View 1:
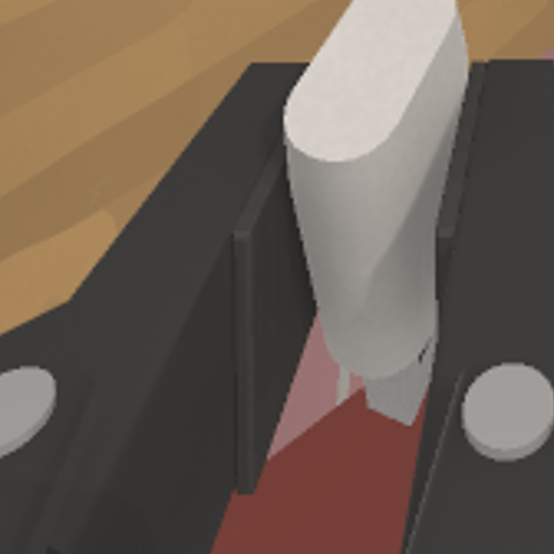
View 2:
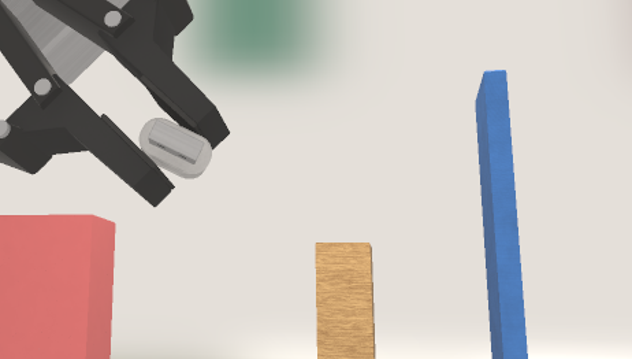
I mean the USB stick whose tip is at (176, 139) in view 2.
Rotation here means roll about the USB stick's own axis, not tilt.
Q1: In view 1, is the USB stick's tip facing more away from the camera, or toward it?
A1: Away
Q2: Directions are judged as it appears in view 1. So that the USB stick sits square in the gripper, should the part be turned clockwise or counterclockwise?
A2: Counterclockwise
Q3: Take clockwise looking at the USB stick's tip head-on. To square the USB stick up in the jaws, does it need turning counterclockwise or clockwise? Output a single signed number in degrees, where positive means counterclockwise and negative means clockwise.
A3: -19
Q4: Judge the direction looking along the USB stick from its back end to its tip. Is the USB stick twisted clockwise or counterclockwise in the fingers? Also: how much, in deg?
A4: Clockwise, 19°
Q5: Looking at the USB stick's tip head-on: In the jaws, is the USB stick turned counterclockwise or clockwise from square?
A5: Counterclockwise
